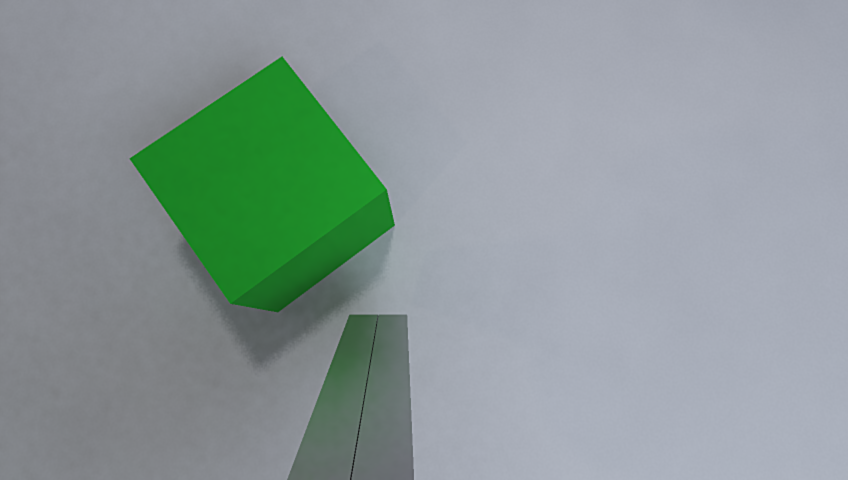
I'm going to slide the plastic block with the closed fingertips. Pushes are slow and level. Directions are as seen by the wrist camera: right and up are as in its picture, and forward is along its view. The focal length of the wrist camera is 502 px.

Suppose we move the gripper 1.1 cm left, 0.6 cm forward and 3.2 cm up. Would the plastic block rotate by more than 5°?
Yes

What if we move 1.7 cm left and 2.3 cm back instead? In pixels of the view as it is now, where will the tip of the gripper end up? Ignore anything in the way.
(286, 355)

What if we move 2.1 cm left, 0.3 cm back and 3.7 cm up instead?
(289, 180)

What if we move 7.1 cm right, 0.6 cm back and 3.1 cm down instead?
(680, 471)

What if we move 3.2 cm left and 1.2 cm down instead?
(247, 382)
